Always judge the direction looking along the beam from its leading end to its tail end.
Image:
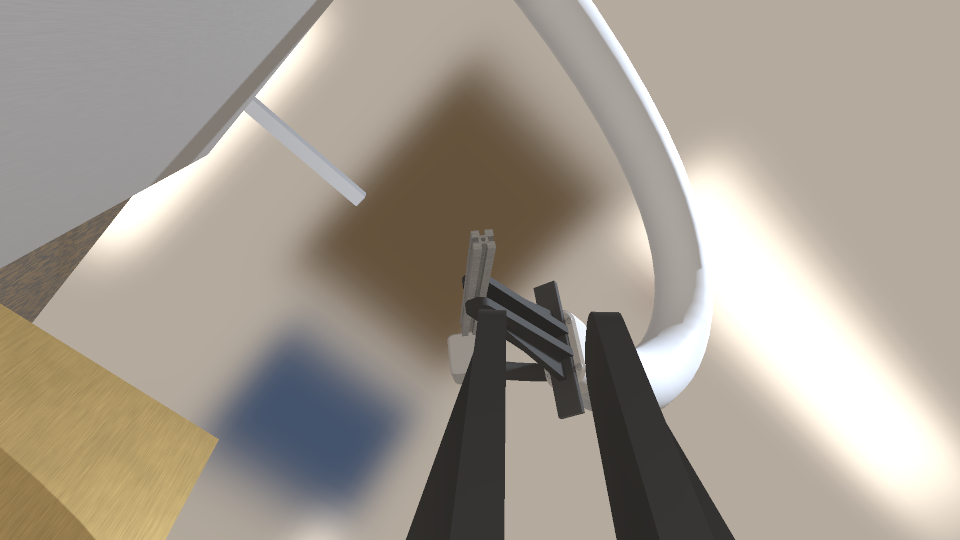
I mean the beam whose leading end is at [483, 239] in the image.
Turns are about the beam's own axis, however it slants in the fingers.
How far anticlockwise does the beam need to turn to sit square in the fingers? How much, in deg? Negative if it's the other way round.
-2
